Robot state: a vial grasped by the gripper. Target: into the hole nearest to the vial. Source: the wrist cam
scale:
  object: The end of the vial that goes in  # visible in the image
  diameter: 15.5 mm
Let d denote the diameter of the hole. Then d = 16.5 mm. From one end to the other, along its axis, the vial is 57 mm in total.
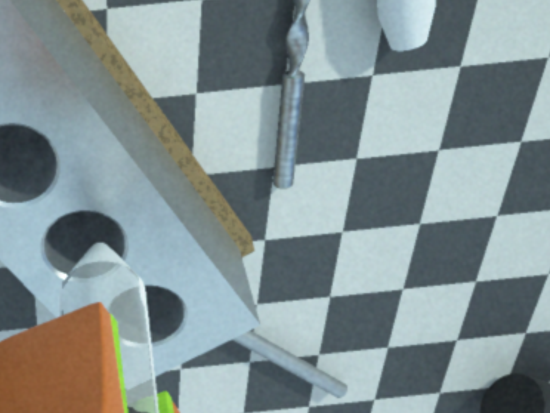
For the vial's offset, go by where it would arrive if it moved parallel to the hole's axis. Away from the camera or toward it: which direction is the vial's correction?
Away from the camera.
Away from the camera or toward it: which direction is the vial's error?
Toward the camera.
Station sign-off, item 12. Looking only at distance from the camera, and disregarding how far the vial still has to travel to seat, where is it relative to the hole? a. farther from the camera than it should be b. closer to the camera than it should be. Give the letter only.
b
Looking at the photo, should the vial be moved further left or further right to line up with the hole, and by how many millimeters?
Further left, 3 mm
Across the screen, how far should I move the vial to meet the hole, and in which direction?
3 mm to the left
